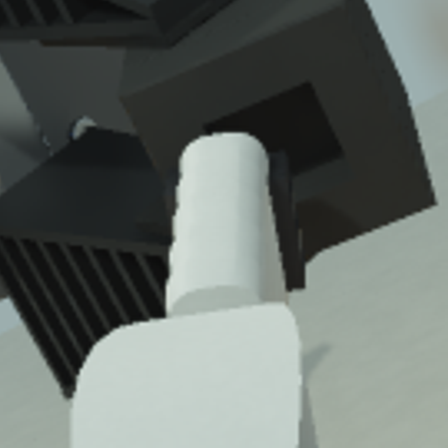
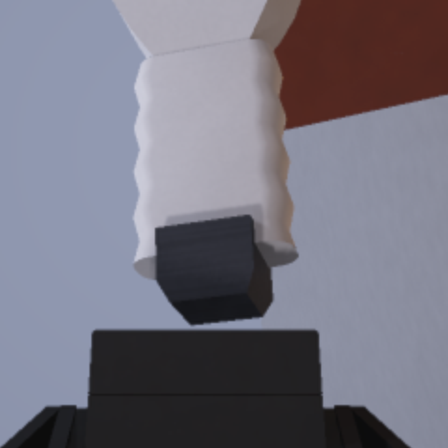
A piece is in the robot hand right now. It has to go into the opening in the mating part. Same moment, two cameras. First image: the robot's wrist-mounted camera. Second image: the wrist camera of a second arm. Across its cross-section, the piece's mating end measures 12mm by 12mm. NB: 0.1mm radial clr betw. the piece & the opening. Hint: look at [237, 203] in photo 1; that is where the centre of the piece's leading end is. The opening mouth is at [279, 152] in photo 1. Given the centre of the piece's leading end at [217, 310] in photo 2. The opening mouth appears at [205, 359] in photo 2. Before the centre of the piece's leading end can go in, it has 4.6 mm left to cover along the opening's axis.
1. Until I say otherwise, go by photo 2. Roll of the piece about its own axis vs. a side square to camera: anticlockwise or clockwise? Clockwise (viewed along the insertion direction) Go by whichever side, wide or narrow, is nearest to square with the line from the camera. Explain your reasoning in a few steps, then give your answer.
Across its tip, its midline runs from [180, 314] to [255, 305]
Square to the camera, that would run from [178, 311] to [256, 308]
So it's rolled about 13° clockwise
So: clockwise

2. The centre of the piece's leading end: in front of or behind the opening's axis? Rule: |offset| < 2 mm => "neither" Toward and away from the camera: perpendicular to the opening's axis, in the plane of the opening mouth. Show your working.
Photo 2: tip at [217, 310], opening at [205, 359]
Photo 1: tip at [237, 203], opening at [279, 152]
Let g be the gap along the axis, d the offset away from photo 2's camera, and s the offset to the right in photo 2
s ≈ 1.5 mm
In photo 2 it looks 5.9 mm out along the axis: 0.96 g - 0.27 d = 5.9
In photo 1 it looks -4.7 mm across the axis (right is positive): 0.94 d + 0.34 s = -4.7
Solving: g = 4.6 mm, d = -5.5 mm
So: in front

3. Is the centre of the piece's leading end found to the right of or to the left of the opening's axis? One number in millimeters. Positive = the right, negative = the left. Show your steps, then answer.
Tip at [217, 310], opening at [205, 359]
Gap along the axis ≈ 4.6 mm
Pushed straight in, it lands at [217, 346]
Its miss has a component of 12.4 px to the right
Scale that way ≈ 8.19 px/mm
Offset = 12.4 / 8.19 = 1.5 mm
So: 1.5

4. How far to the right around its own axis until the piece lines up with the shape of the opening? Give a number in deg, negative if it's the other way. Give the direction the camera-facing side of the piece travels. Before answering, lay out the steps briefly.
Across its tip, its midline runs from [180, 314] to [255, 305]
Matched to the opening, that would run from [178, 311] to [256, 308]
So it's rolled about 15° to the left
So: 15

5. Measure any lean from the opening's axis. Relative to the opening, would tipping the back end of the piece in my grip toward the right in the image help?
Yes

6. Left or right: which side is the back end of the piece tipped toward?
Left
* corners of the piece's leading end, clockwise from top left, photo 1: [183, 168], [275, 154], [289, 237], [199, 250]
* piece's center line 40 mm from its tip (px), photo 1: [230, 415]
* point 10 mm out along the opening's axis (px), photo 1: [282, 194]
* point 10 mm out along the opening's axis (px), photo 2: [205, 284]
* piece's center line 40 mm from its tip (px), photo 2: [206, 42]
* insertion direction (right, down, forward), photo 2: [0.00, 0.87, -0.49]
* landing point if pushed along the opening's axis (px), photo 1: [237, 183]

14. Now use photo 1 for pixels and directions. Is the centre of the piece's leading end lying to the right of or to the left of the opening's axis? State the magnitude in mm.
left, 4.6 mm

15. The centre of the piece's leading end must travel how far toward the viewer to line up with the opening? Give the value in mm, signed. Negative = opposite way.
3.5

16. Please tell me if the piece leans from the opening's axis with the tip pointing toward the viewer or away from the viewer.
away

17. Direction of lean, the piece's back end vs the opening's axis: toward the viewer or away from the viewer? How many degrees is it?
toward, 2 degrees
